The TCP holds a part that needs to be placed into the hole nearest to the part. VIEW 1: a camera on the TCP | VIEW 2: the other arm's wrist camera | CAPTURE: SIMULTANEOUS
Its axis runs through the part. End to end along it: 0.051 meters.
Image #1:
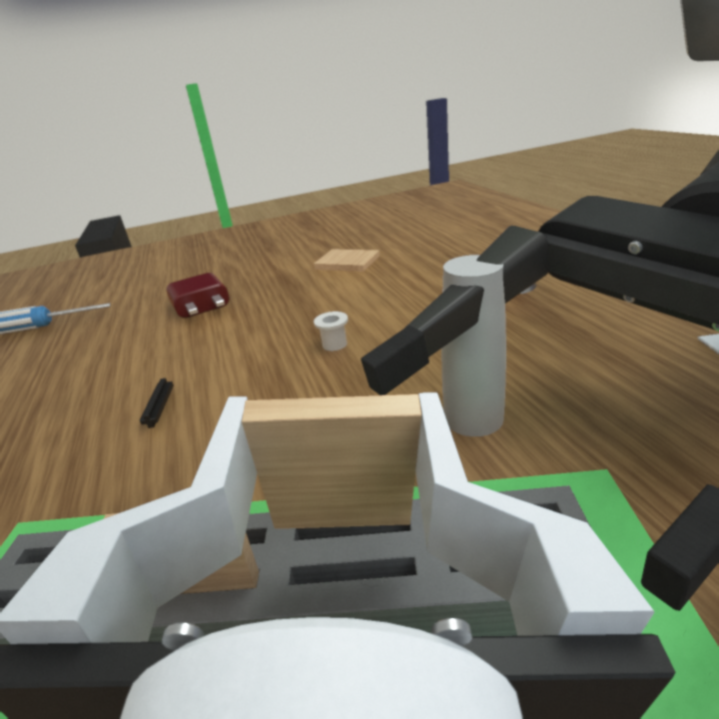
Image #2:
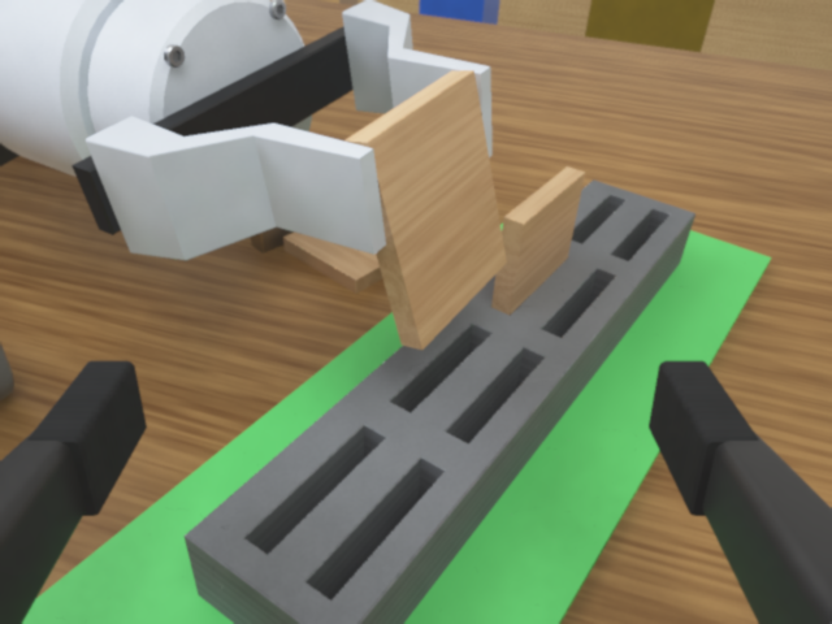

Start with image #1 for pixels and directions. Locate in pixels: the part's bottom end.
[342, 517]

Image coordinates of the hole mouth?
[351, 570]

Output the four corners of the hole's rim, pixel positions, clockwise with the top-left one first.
[290, 566], [414, 556], [416, 574], [288, 584]

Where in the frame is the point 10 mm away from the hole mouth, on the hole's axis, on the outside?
[347, 549]

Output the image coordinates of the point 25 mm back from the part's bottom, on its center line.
[337, 471]

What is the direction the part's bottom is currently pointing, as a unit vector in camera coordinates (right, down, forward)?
[0.03, 0.71, 0.71]

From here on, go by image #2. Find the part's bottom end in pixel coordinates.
[457, 302]

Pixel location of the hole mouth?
[444, 364]

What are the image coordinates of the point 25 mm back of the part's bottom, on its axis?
[437, 212]

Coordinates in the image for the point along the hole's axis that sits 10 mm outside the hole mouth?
[446, 335]

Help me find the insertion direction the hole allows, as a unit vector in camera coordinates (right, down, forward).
[-0.05, 0.79, 0.61]

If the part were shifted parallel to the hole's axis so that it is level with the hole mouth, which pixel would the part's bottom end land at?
[450, 367]

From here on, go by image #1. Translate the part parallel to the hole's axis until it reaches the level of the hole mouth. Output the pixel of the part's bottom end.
[351, 564]

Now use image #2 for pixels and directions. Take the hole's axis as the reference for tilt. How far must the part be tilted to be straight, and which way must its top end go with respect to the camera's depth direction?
3 degrees, top end toward the camera

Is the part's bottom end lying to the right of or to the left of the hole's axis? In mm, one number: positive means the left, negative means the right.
-2

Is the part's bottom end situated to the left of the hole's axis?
no

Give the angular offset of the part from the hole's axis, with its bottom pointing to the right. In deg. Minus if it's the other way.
15

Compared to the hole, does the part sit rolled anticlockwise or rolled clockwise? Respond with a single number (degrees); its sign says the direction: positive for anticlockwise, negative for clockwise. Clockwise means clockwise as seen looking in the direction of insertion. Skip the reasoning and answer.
0

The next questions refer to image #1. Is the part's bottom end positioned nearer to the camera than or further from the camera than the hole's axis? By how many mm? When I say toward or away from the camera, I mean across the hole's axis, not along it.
2 mm further

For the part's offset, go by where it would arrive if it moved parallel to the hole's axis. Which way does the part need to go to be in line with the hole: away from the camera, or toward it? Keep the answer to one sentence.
It needs to go toward the camera.
